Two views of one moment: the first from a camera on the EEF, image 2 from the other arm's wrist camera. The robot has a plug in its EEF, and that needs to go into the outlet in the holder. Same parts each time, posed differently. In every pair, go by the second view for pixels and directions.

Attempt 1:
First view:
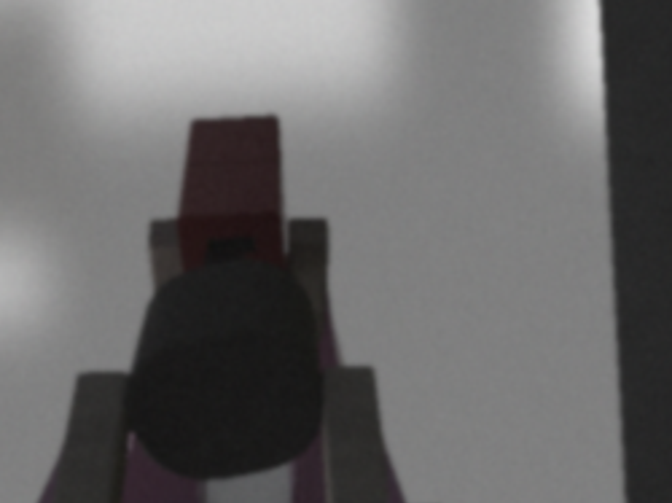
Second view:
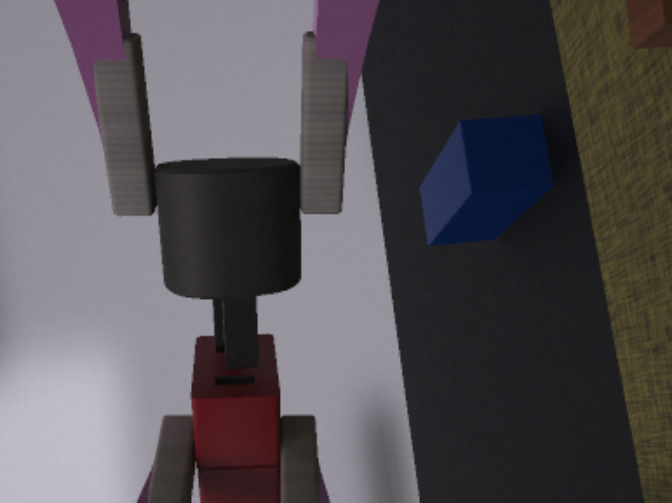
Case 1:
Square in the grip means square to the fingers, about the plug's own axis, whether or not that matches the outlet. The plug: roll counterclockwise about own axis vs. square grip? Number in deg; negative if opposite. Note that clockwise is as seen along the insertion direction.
13
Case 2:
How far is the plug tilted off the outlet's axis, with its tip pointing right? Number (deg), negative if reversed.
0
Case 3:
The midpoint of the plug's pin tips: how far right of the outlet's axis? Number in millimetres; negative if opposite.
0
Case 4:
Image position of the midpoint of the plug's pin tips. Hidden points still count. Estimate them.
[236, 355]

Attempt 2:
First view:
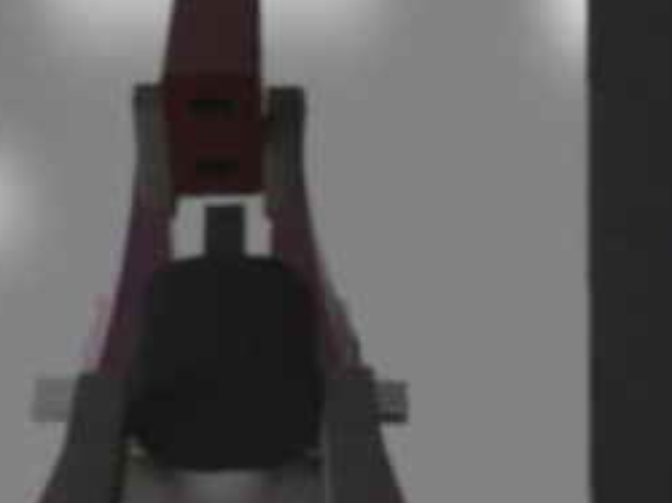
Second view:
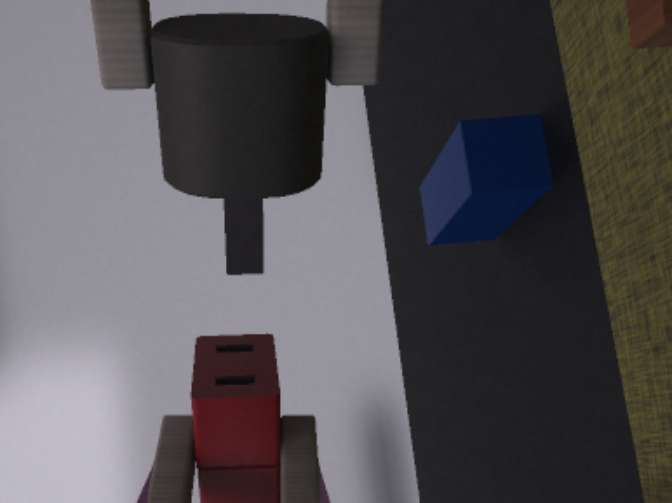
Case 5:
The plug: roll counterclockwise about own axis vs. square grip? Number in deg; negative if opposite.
0
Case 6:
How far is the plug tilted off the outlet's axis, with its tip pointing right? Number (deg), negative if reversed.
-1
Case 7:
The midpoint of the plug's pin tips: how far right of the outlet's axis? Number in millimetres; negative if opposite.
3
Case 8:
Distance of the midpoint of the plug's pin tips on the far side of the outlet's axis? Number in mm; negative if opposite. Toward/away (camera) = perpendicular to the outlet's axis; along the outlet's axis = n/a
-3
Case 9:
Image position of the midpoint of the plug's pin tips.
[244, 256]

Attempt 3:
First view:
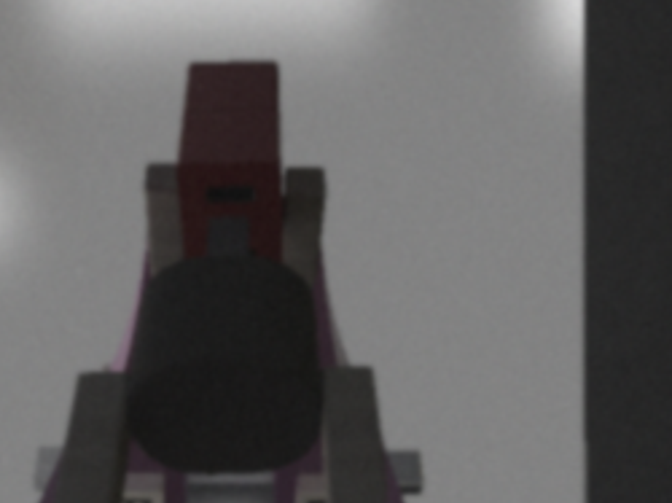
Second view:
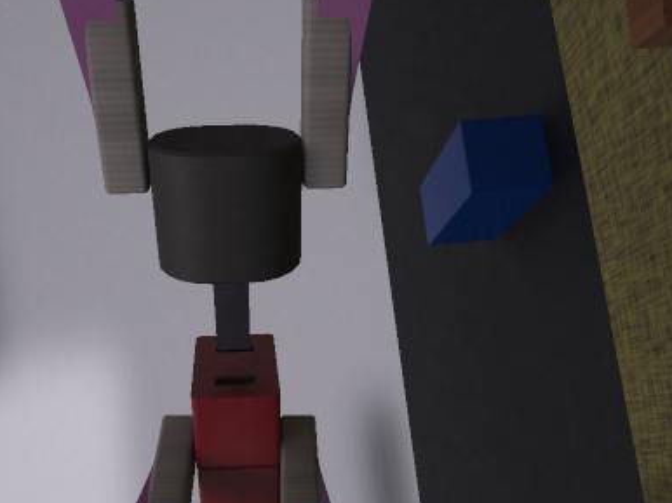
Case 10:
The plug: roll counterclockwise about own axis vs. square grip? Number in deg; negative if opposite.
0
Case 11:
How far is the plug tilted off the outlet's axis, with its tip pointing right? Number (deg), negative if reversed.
0
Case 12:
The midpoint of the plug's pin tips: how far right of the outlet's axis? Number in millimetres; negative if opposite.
0
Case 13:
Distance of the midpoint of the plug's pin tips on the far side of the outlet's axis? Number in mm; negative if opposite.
0
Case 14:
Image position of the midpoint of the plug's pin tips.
[233, 333]

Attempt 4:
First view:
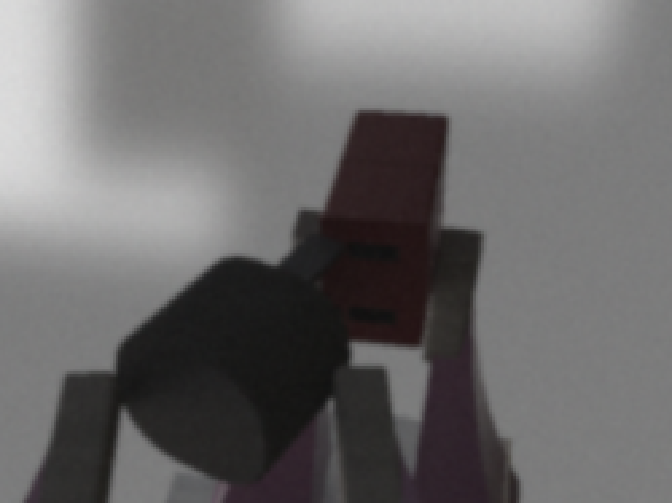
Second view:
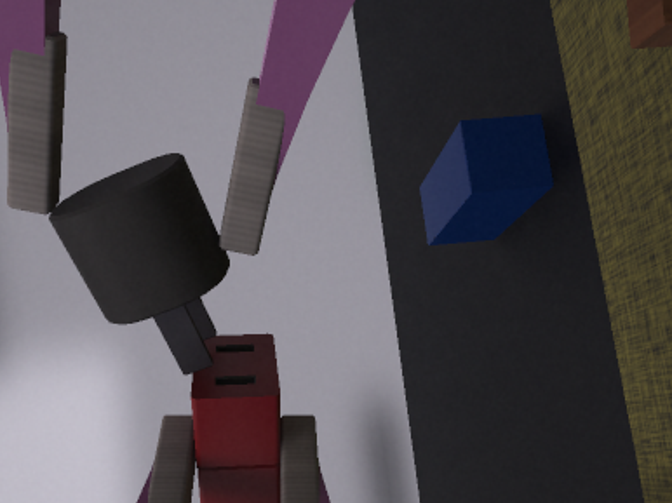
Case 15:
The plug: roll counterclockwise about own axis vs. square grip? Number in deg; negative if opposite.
-1
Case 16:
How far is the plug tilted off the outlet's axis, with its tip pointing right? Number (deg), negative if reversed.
20
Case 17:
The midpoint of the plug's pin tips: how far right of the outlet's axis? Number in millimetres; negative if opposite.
-7
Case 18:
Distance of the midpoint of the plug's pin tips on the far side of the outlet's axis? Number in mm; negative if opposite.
3
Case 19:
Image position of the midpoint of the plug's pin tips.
[201, 354]
